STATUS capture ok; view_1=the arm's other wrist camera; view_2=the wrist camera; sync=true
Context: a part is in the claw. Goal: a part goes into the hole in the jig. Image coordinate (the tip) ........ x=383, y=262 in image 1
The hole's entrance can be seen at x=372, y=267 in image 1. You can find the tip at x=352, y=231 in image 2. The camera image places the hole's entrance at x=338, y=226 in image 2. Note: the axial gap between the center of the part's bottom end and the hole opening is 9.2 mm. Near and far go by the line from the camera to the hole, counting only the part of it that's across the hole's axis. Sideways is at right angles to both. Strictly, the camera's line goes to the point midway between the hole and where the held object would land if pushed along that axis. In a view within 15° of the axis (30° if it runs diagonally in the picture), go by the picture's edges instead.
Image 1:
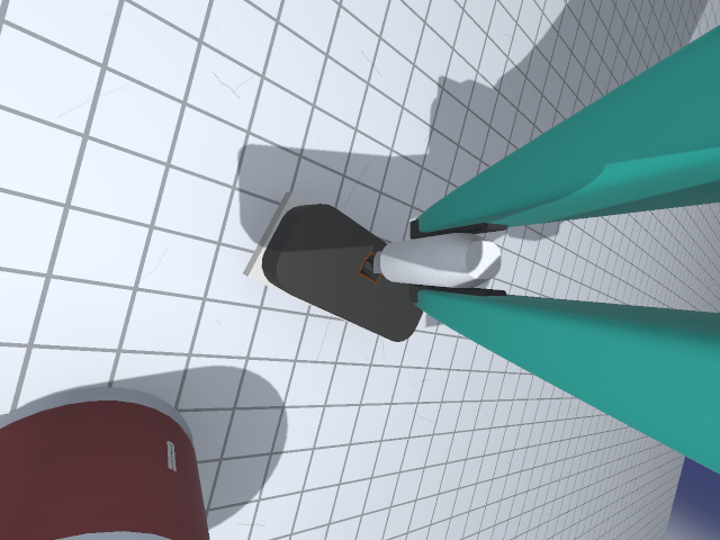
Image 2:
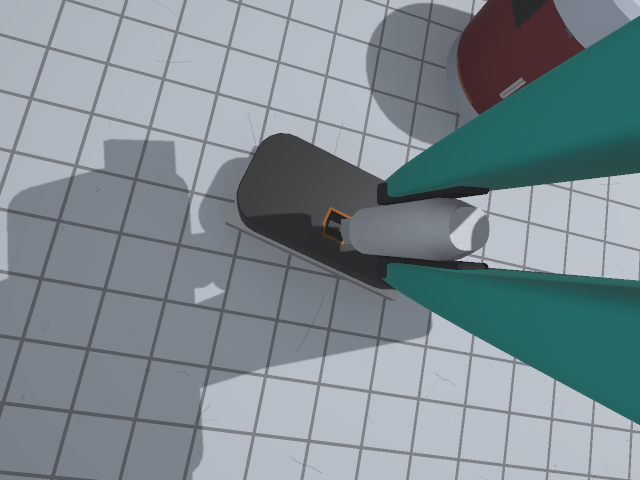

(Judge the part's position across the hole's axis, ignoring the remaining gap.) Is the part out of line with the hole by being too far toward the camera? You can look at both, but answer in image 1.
Yes
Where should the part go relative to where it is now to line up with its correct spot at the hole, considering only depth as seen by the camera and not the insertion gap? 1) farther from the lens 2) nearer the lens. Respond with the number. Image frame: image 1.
1
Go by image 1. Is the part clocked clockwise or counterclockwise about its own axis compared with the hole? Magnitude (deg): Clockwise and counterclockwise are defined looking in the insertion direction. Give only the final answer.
26 degrees counterclockwise
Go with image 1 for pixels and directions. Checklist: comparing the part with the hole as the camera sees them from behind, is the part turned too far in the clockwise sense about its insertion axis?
No
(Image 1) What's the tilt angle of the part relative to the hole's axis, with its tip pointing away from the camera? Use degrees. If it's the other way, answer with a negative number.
12
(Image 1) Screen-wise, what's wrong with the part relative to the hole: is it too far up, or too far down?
It's too far up on the screen.
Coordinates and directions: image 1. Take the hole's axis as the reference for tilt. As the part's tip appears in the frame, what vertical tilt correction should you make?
Tip tilted up
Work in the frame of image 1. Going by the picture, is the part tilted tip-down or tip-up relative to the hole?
tip-down
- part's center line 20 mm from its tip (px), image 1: x=414, y=261
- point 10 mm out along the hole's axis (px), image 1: x=389, y=271
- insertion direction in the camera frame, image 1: [-0.54, -0.14, 0.83]
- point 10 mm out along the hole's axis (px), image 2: x=346, y=221
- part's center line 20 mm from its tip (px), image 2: x=389, y=230
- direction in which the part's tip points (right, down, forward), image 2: [-0.37, -0.01, 0.93]
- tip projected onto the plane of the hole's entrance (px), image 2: x=344, y=235
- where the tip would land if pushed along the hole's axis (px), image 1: x=368, y=259
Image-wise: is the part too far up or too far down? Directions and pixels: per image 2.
Too far down
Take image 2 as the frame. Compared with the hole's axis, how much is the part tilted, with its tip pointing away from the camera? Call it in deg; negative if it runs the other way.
-6
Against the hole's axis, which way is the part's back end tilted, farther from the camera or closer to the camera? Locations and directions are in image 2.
farther
